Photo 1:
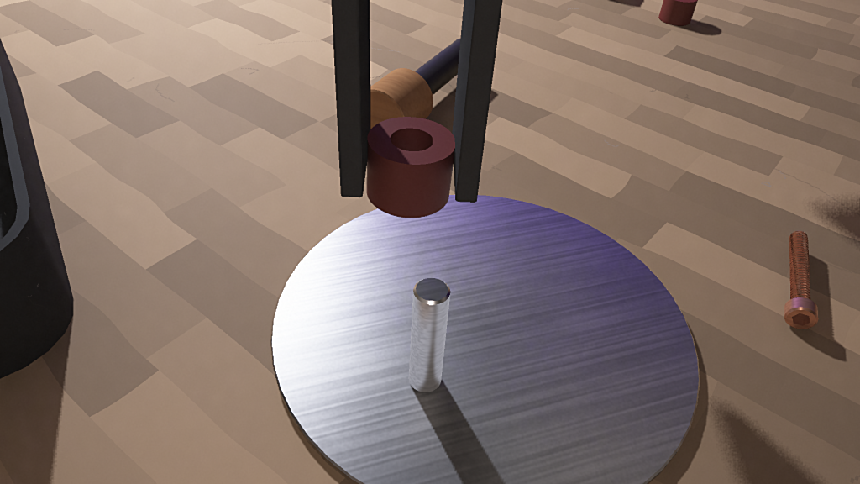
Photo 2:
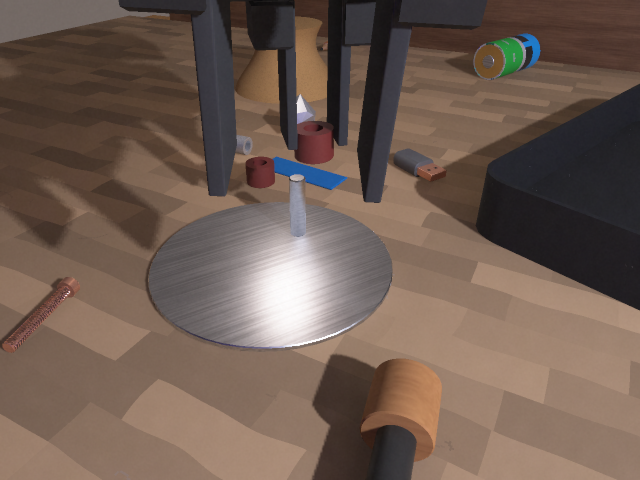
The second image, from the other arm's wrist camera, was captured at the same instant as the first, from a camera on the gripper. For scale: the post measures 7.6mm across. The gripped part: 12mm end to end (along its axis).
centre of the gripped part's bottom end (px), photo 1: [407, 192]
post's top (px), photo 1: [432, 289]
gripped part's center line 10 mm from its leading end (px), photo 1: [411, 150]
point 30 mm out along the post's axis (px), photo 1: [441, 165]
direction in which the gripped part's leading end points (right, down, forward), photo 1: [-0.08, 0.75, 0.66]
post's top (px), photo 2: [297, 177]
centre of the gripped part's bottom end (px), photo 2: [314, 156]
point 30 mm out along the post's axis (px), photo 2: [295, 113]
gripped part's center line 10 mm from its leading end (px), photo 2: [313, 133]
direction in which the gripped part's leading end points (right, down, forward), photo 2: [0.03, 0.84, 0.54]
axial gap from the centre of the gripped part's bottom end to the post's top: 15.1 mm
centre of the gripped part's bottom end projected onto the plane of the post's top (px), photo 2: [314, 188]
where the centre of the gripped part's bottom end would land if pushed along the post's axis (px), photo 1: [405, 249]
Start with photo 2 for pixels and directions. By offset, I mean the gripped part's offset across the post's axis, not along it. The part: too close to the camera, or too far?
Too close
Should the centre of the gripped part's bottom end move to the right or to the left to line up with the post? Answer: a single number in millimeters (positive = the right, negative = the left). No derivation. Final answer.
-7.6
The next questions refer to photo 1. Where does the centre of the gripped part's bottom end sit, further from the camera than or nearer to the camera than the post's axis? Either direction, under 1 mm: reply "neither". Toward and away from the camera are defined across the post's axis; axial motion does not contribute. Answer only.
further
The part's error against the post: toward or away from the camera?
Away
